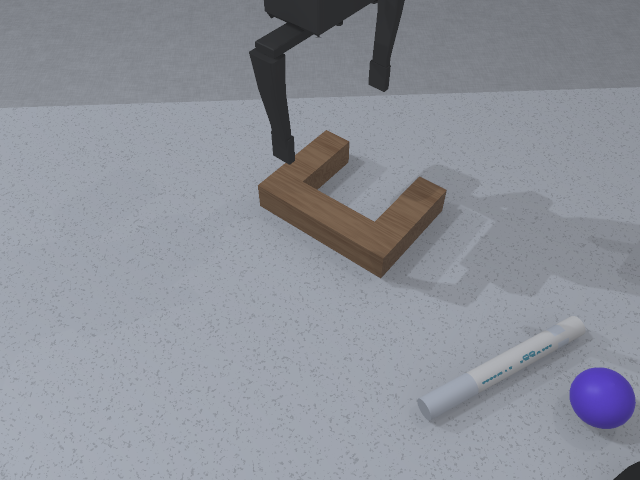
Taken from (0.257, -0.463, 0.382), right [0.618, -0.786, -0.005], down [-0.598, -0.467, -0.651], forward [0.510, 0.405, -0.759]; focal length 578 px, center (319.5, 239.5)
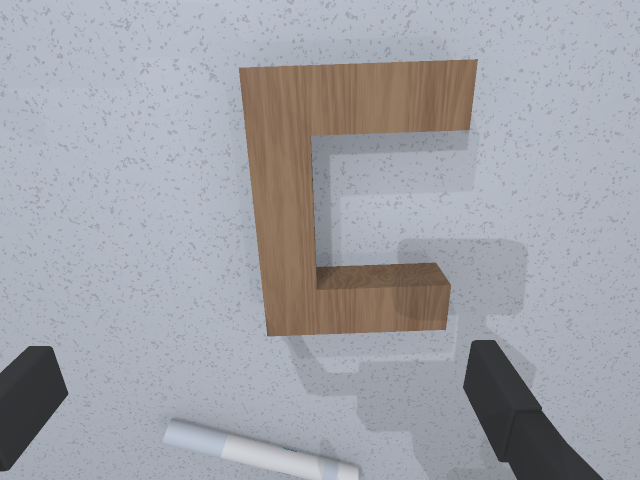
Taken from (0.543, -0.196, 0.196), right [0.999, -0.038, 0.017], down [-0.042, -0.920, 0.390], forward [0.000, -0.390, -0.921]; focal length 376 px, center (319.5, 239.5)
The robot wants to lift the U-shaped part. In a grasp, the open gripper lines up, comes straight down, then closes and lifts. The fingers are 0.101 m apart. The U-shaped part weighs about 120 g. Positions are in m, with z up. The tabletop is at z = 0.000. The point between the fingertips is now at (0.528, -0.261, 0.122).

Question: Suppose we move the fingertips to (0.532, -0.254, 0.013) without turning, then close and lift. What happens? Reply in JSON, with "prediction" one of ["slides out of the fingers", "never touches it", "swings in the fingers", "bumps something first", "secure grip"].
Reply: {"prediction": "secure grip"}

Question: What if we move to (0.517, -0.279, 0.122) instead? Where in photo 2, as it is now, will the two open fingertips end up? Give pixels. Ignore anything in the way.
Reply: (42, 424) and (419, 418)

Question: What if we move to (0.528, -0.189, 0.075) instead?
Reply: (85, 58) and (434, 57)

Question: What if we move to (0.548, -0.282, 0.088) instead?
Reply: (195, 347) and (480, 344)

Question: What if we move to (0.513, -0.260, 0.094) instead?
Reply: (65, 306) and (386, 302)

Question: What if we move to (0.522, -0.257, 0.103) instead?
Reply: (76, 314) and (423, 310)

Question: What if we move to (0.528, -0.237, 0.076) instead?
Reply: (123, 217) and (424, 214)
